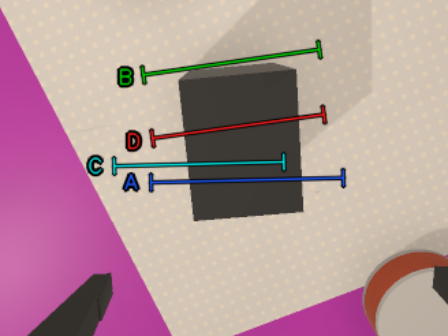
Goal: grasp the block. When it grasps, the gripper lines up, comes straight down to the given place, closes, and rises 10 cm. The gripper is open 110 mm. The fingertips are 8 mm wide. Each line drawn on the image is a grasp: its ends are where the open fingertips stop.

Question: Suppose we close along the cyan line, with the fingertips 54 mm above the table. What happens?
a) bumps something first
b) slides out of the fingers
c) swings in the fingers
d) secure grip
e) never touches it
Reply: a
